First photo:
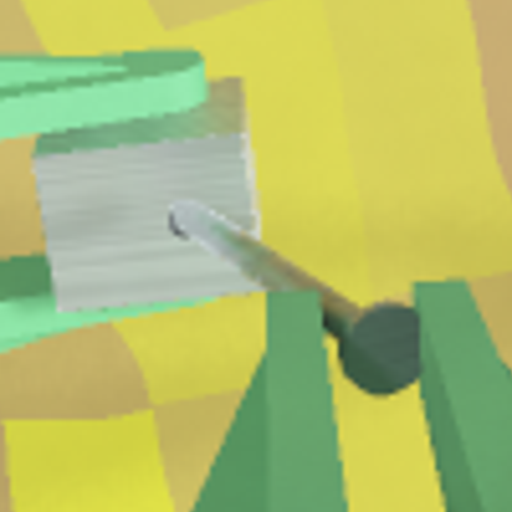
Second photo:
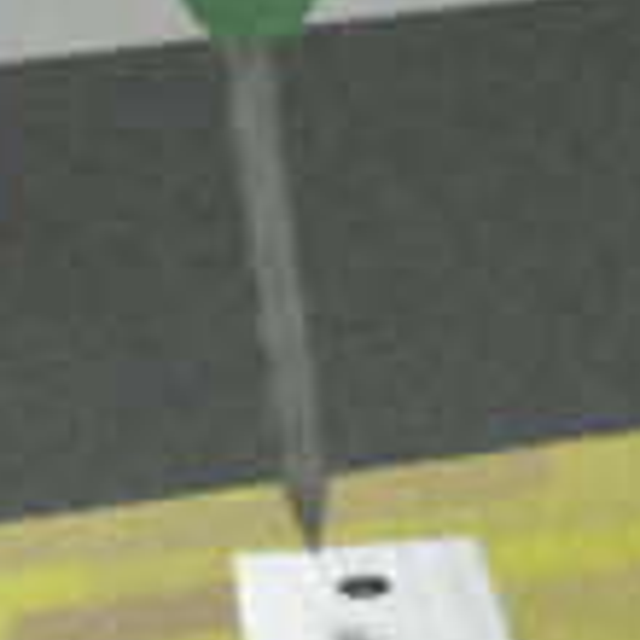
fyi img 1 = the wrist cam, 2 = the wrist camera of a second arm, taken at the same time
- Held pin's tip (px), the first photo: (171, 203)
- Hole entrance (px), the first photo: (187, 221)
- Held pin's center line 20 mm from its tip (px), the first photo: (257, 261)
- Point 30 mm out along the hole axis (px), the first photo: (176, 358)
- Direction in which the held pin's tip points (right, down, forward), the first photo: [-0.33, -0.19, 0.92]
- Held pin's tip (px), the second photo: (315, 555)
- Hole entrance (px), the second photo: (364, 586)
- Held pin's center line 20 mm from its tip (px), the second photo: (273, 254)
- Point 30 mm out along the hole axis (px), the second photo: (339, 147)
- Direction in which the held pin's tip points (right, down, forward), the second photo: [0.13, 0.99, -0.04]
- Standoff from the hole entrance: 3.0 mm
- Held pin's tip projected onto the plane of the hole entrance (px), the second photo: (317, 597)
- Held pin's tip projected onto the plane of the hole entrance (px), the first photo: (173, 192)

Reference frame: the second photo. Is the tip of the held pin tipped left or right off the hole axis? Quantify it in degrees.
4° right

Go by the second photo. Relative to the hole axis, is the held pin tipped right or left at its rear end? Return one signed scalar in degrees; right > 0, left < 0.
-4

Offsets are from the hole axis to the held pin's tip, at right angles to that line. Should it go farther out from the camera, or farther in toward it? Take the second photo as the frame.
Farther out from the camera, 1.2 mm.

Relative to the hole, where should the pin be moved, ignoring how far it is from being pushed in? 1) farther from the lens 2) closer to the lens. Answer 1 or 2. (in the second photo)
1

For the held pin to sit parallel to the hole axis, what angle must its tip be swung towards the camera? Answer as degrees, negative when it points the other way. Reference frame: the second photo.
-24

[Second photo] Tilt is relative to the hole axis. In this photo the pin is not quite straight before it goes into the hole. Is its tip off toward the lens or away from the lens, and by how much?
Toward the lens, 24°

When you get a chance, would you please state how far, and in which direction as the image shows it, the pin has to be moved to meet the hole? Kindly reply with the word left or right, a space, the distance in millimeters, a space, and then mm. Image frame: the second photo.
right 3.1 mm

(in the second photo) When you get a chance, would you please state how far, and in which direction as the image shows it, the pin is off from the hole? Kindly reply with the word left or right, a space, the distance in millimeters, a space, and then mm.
left 3.1 mm

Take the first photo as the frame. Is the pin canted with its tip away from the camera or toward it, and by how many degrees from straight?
Tip away from the camera, 8°

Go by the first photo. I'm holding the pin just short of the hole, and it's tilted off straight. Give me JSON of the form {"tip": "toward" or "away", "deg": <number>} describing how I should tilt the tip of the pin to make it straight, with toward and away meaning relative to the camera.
{"tip": "toward", "deg": 8}

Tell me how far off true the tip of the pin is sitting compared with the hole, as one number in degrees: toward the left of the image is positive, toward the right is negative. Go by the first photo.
23°
